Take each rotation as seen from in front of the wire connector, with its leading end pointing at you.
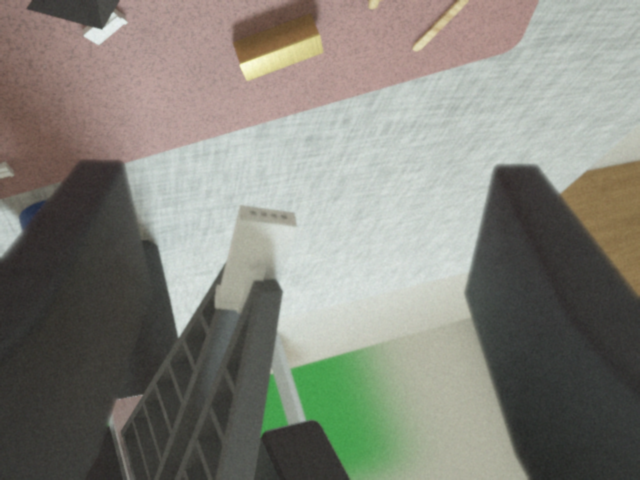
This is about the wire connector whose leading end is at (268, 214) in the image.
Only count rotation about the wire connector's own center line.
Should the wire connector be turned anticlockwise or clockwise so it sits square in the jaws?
anticlockwise
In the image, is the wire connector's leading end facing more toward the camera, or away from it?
toward
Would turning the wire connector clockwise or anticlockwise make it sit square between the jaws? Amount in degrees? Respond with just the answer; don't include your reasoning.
19° anticlockwise
